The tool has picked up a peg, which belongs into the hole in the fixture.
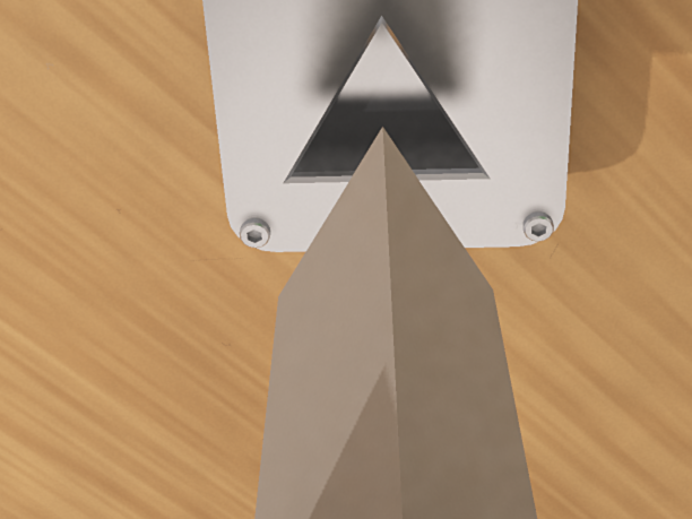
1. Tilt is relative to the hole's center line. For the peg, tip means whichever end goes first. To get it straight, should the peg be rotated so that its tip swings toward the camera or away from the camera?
Toward the camera
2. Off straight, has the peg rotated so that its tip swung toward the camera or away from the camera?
Away from the camera
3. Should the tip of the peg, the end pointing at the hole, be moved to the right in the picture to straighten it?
Yes
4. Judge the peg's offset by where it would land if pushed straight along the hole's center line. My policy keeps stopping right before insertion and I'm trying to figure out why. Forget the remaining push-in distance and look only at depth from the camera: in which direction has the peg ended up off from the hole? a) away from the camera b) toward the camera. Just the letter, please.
a
